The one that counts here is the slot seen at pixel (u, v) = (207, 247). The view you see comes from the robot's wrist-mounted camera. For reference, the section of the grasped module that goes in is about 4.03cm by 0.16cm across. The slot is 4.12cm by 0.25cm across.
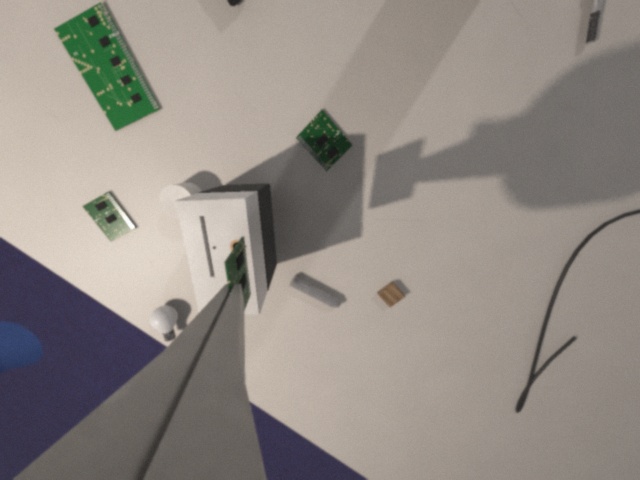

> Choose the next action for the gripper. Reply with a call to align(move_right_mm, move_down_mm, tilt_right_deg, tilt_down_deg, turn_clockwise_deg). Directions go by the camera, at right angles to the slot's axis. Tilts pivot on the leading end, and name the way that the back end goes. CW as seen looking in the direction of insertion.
align(-26.6, -9.2, 0, -5, -2)
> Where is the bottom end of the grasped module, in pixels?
(246, 266)
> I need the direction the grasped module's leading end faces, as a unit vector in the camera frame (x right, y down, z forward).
[0.00, -0.40, 0.91]
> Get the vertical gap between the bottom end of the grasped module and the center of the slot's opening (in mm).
9.0 mm
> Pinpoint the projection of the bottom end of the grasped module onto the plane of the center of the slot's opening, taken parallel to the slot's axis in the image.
(250, 261)
